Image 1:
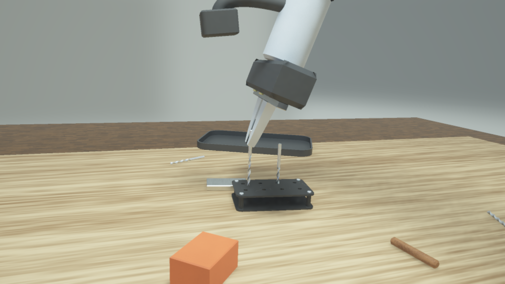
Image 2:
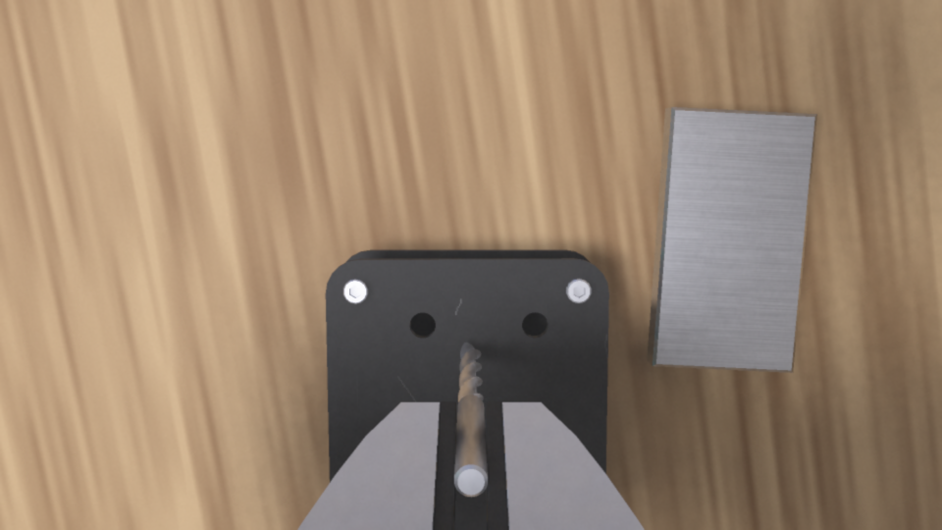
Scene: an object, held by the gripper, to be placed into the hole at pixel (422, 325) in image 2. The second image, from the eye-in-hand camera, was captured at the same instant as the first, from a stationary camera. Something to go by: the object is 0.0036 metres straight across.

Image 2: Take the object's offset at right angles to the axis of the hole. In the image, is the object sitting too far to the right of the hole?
Yes
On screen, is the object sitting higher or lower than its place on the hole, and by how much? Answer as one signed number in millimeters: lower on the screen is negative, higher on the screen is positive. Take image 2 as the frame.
-4.1 mm
